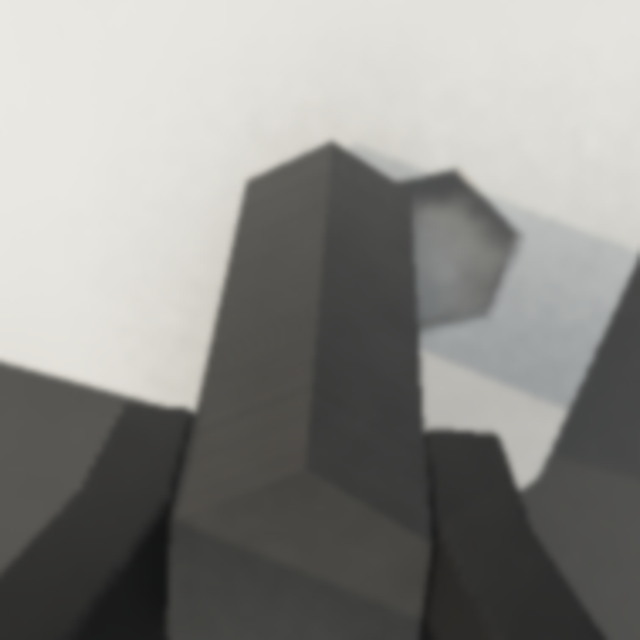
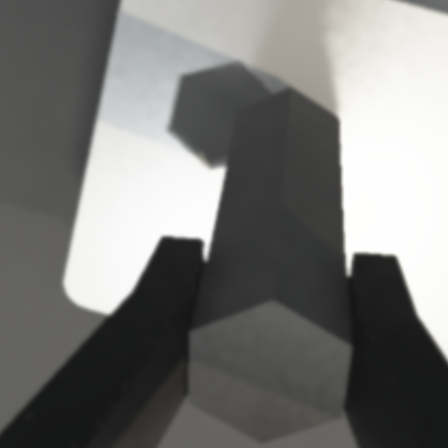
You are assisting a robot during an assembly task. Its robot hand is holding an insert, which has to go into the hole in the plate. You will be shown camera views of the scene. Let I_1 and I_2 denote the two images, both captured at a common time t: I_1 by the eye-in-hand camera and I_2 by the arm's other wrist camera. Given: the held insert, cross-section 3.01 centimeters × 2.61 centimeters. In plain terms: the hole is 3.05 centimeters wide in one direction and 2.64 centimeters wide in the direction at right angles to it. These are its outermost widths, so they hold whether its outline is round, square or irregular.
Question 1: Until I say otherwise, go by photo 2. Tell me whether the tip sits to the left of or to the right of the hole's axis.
right

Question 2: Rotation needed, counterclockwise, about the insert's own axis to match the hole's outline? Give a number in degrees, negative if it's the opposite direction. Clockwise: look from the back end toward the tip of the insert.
-12

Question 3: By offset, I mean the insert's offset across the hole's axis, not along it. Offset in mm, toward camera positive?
-3 mm

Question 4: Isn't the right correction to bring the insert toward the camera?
Yes
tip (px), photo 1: (324, 229)
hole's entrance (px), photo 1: (424, 257)
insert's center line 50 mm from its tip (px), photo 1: (312, 378)
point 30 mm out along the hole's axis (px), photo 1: (430, 341)
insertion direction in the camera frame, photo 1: [0.12, -0.49, 0.86]
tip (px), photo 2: (286, 141)
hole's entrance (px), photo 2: (224, 117)
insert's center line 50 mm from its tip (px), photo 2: (278, 238)
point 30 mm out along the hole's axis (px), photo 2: (212, 166)
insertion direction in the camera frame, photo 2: [0.12, -0.49, 0.86]
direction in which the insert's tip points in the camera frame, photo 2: [0.12, -0.49, 0.86]
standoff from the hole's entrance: 2 mm
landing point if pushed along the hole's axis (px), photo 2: (286, 137)
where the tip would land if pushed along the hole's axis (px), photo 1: (325, 224)
